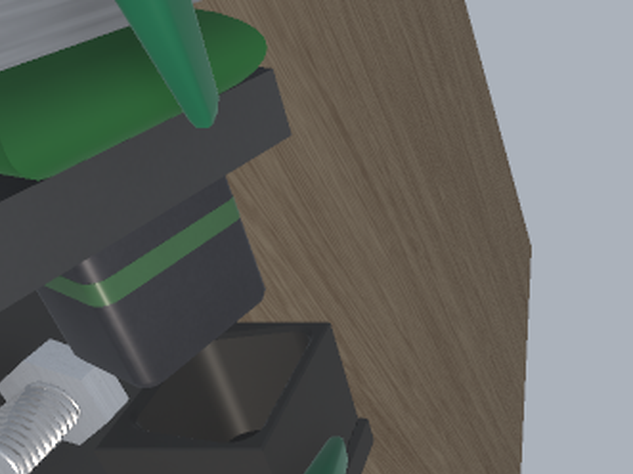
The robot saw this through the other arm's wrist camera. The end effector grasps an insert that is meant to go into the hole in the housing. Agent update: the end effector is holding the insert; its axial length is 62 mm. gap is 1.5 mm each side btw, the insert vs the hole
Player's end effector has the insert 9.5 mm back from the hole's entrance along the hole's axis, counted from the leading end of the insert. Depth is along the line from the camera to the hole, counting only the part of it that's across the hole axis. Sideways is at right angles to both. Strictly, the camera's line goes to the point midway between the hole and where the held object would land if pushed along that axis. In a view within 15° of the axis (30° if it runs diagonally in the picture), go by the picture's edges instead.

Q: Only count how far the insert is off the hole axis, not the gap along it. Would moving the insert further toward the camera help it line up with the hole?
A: Yes

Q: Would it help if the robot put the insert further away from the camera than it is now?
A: No

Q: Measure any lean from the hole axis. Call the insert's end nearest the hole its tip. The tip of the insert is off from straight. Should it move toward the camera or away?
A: toward

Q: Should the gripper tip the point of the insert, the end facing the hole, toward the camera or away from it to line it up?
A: Toward the camera

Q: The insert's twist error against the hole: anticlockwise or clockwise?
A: The twist error is clockwise.
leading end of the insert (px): (170,329)
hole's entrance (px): (223,378)
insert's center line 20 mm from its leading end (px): (117,217)
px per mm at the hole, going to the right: 6.2
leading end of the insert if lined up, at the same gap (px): (204,332)
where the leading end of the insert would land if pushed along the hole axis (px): (191,375)
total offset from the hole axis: 0.6 cm
